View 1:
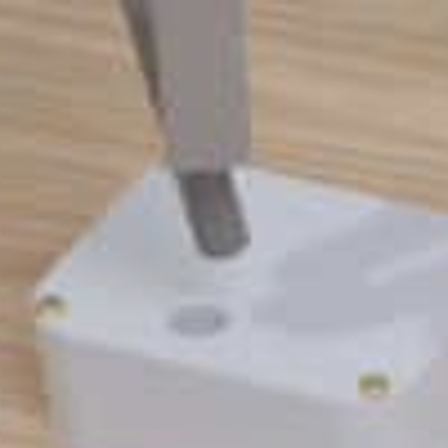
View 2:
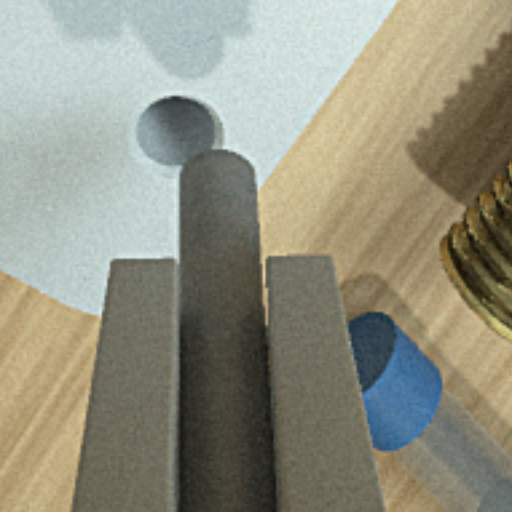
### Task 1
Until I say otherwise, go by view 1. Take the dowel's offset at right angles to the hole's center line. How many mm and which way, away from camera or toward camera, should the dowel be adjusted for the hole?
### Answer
4.9 mm away from the camera.
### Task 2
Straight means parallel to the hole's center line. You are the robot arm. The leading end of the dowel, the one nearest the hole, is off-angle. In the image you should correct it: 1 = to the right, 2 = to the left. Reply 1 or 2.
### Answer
2
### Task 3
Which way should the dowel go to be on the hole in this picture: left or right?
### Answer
left
